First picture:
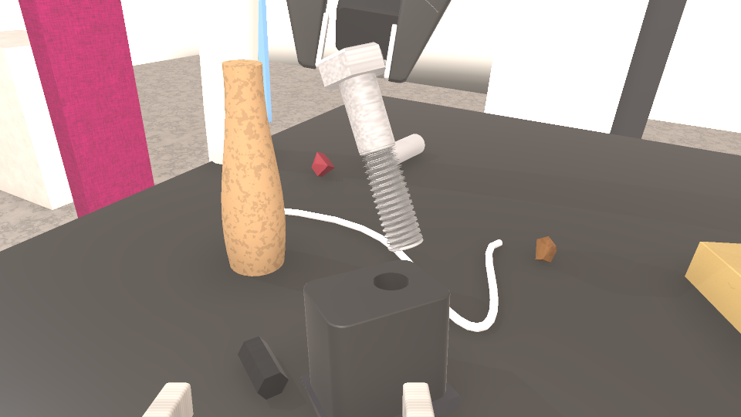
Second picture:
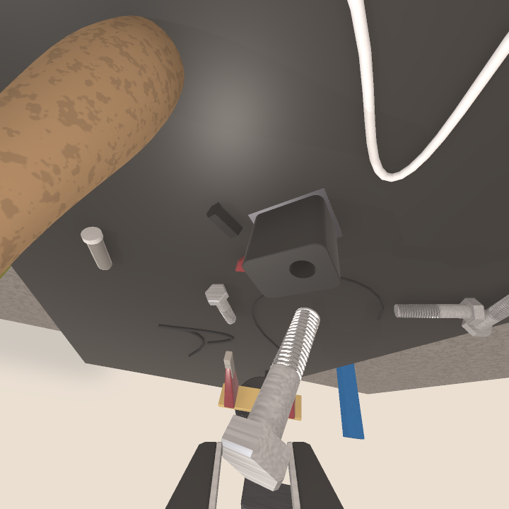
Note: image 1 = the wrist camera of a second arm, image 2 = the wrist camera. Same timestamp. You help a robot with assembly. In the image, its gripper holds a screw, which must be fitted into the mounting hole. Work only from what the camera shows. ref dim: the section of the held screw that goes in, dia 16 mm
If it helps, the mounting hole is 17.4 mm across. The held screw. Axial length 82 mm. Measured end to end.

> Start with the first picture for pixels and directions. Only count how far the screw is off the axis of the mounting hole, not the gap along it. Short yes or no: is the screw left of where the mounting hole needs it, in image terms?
No

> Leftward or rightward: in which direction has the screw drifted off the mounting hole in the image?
Rightward

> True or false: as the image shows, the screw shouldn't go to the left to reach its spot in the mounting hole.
False

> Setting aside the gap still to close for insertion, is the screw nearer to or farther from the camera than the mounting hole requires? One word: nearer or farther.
nearer

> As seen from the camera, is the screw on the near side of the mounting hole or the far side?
near

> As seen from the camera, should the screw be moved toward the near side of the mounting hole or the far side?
far

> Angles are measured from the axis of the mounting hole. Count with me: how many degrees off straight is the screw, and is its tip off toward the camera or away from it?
11 degrees, toward the camera.

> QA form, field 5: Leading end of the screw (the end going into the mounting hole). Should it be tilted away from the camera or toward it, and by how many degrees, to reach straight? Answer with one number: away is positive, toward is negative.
11°

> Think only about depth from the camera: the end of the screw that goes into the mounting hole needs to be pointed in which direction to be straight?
Away from the camera

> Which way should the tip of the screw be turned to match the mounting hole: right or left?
Left
